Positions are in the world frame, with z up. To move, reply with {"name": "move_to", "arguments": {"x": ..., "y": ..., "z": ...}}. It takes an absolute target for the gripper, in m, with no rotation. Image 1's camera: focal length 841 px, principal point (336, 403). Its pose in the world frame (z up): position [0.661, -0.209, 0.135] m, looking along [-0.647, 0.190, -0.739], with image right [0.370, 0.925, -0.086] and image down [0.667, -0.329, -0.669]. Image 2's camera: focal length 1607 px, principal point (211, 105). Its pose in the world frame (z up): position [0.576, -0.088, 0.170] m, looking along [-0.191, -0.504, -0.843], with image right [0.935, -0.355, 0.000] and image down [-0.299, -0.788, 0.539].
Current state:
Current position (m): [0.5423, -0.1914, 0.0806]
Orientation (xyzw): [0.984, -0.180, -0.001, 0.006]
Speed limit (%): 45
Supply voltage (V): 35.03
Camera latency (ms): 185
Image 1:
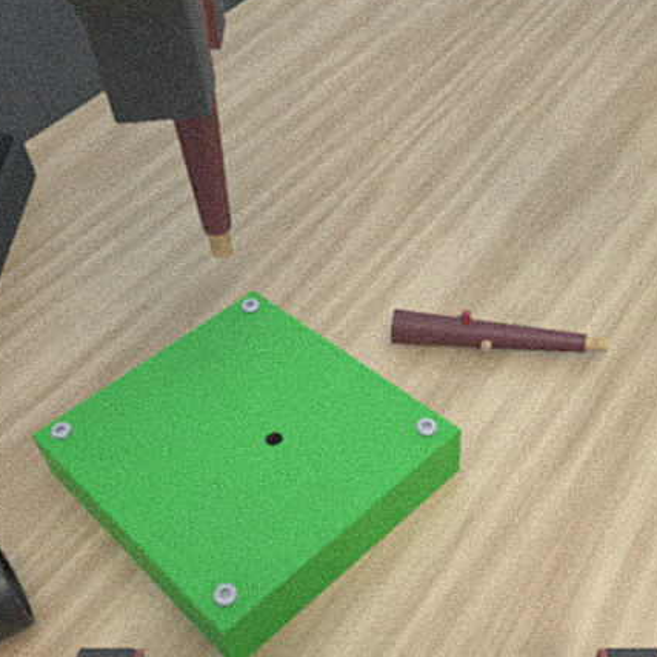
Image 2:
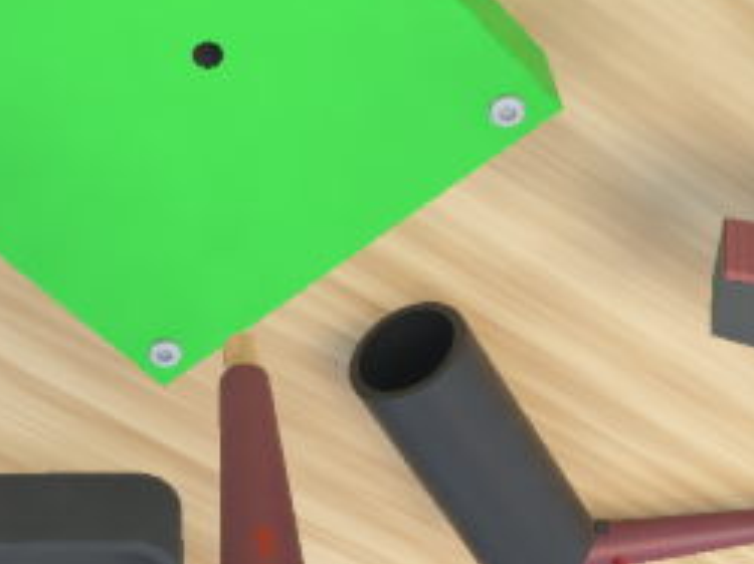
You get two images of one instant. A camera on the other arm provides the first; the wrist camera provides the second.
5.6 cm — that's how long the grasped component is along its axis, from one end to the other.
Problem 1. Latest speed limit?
45%

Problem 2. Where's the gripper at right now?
[0.5423, -0.1914, 0.0806]
